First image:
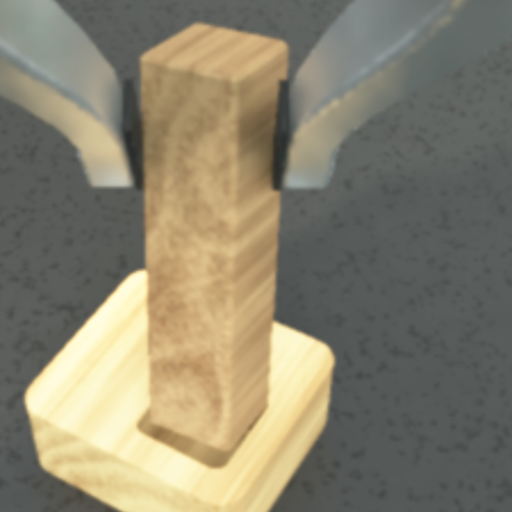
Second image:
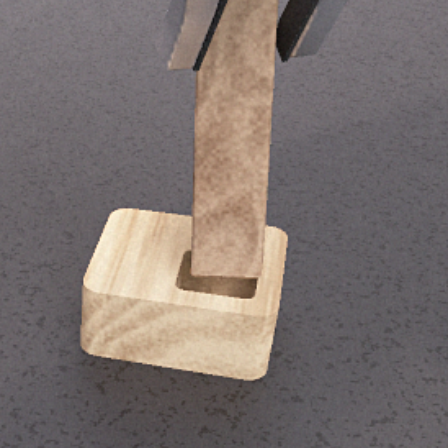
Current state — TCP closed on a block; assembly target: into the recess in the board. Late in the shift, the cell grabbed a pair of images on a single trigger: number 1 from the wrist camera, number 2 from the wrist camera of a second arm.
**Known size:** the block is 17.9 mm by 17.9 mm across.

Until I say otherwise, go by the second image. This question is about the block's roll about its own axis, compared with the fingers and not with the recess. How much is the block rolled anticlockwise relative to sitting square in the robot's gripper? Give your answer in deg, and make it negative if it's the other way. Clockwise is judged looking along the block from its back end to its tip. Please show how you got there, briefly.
Across its tip, its midline runs from (196, 266) to (259, 268)
Square in the fingers, that would run from (199, 271) to (255, 264)
So it's rolled about 29° clockwise
So: -29
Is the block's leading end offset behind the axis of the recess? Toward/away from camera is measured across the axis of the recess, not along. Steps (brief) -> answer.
The second image: tip at (227, 267), recess at (218, 273)
The first image: tip at (210, 413), recess at (203, 414)
Let g be the gap along the axis, d the offset away from the second image's camera, and s the offset to the right in the second image
s ≈ 2.2 mm
In the second image it looks 1.8 mm out along the axis: 0.85 g + 0.53 d = 1.8
In the first image it looks 1.4 mm across the axis (right is positive): 0.51 d + 0.86 s = 1.4
Solving: g = 2.7 mm, d = -1.0 mm
So: no
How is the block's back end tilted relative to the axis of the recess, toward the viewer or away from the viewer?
away
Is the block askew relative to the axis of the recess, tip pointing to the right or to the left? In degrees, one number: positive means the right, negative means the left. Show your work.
Tip at (227, 267)
50 mm back along its center line: (235, 72)
If it were straight, that would be at (255, 84)
The difference has a component of 21.0 px to the left
At about 4.27 px/mm, that's 21.0 / 4.27 = 4.9 mm
Its back end leans asin(4.9 / 50) = 6° that way, so its tip points to the right
So: 6
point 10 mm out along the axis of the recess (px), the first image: (202, 383)
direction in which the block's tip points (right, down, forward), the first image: [0.00, 0.81, 0.59]
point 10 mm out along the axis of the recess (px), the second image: (223, 241)
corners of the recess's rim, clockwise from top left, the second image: (185, 248), (261, 258), (254, 300), (173, 288)
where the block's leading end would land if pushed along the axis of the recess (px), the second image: (226, 276)
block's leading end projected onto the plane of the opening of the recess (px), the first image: (210, 421)
